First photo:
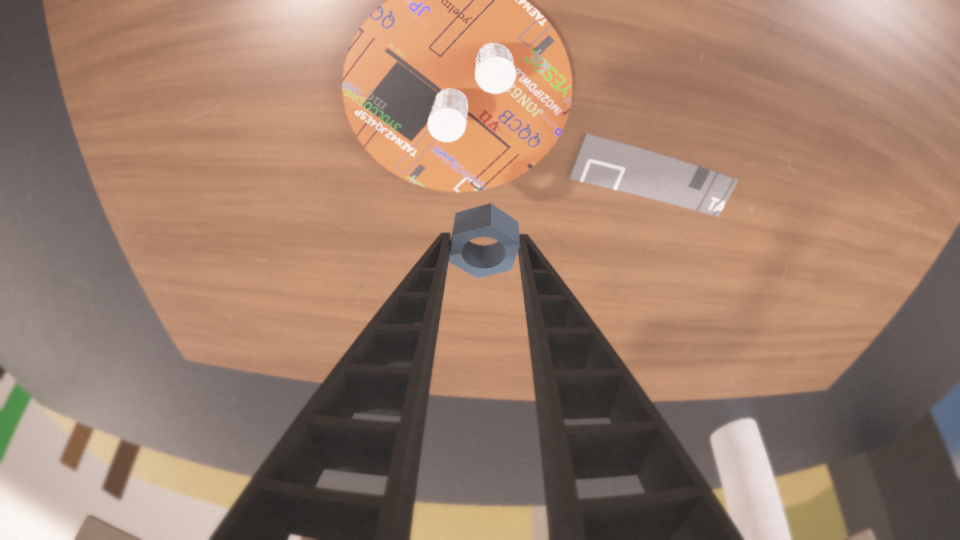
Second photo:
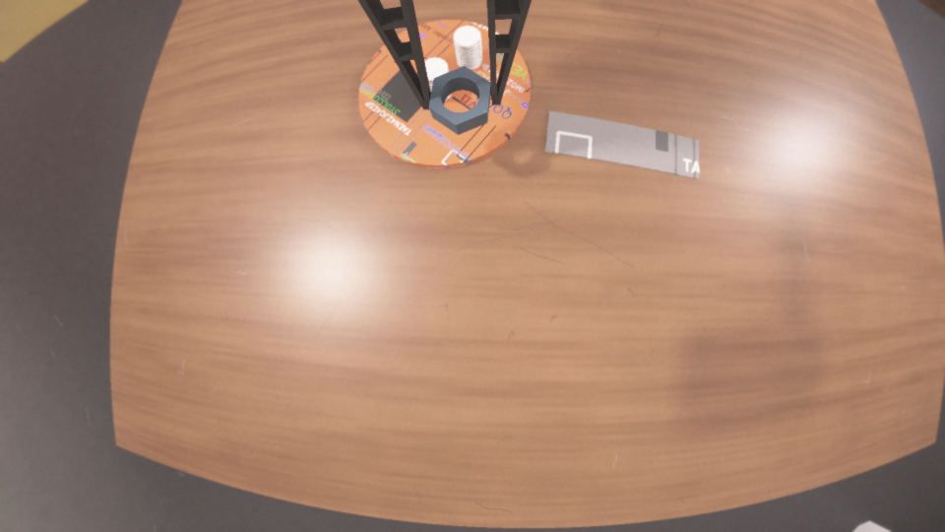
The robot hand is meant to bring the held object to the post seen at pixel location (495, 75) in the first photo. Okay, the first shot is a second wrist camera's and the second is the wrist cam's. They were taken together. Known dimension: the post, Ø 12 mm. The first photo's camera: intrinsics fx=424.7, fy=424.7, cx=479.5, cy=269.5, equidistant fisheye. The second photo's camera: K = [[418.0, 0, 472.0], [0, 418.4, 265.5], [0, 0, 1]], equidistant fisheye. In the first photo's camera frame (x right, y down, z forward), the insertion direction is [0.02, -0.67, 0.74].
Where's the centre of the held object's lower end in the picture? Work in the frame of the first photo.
[483, 230]
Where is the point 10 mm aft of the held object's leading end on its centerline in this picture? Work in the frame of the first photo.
[483, 252]
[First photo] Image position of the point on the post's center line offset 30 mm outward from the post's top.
[497, 111]
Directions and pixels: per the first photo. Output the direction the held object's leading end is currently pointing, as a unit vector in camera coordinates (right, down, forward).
[0.01, -0.73, 0.68]
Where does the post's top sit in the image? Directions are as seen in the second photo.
[467, 35]
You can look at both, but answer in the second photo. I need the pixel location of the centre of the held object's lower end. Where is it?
[462, 106]
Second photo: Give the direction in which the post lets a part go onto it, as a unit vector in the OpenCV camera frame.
[0.05, 0.11, 0.99]
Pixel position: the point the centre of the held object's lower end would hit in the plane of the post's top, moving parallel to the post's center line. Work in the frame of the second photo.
[465, 125]
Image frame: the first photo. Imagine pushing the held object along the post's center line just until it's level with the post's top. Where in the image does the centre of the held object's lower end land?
[484, 202]
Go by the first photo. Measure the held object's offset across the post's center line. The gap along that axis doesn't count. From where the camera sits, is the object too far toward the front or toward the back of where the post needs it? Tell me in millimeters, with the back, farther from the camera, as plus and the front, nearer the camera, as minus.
+44.2 mm
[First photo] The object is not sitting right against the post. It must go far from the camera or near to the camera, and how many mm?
Near to the camera, by 44.2 mm.
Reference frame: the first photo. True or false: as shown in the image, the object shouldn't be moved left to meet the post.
True
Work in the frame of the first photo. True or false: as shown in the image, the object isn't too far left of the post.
False
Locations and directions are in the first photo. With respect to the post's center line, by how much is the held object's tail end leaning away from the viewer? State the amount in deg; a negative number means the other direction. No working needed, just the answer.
4.7
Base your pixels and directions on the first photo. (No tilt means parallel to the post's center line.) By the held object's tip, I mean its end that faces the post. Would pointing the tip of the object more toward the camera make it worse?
Yes
